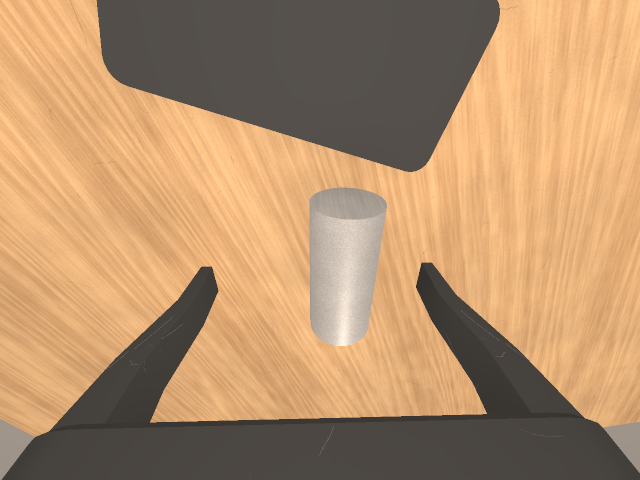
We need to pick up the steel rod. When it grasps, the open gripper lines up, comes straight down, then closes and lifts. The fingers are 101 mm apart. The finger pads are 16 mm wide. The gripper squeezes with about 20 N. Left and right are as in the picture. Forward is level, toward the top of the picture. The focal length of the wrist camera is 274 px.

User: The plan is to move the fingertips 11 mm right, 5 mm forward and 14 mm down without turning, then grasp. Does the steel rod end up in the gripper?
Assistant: Yes

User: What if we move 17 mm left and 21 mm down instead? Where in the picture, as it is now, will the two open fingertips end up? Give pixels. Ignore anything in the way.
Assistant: (196, 254) and (376, 251)

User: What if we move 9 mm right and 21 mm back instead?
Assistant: (240, 309) and (427, 306)
